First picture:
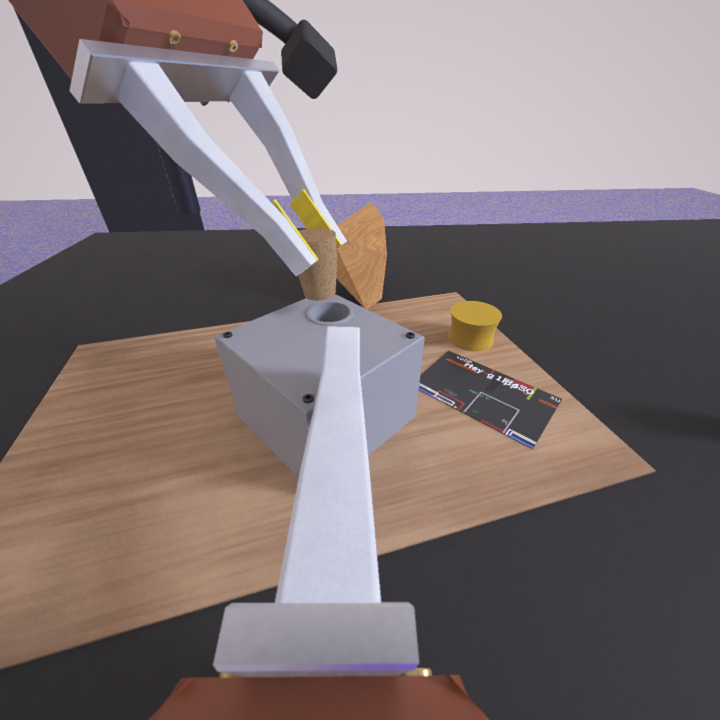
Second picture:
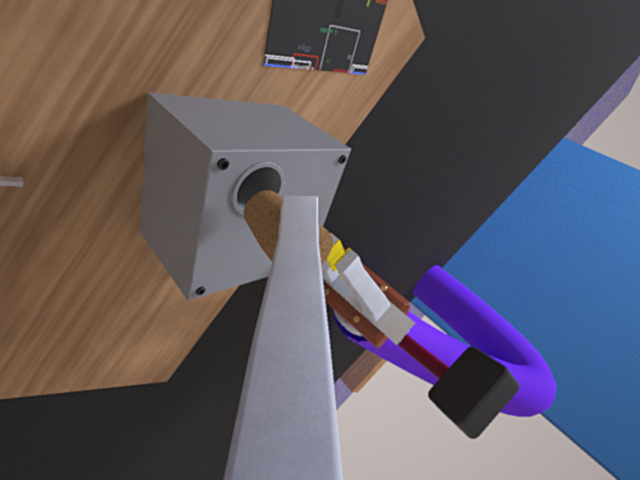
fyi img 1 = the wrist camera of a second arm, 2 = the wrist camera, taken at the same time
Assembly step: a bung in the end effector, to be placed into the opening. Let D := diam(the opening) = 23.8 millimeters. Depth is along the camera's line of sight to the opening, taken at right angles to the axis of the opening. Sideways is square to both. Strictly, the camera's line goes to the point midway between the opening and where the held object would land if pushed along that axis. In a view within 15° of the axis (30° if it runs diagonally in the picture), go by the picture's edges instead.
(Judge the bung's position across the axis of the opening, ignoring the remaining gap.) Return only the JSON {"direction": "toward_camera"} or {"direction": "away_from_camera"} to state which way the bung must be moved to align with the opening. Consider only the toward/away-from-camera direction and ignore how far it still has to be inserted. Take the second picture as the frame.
{"direction": "away_from_camera"}
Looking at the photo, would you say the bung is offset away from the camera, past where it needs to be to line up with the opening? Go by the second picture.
No
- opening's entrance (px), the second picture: (259,190)
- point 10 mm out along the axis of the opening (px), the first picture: (329,296)
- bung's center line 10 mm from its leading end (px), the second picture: (274,221)
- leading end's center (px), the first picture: (320,293)
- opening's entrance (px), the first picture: (330,311)
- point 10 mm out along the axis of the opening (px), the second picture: (272,202)
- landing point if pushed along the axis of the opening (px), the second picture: (248,195)
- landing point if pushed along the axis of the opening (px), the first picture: (321,309)
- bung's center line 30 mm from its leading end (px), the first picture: (313,242)
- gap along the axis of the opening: 10 mm
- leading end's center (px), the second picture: (261,208)
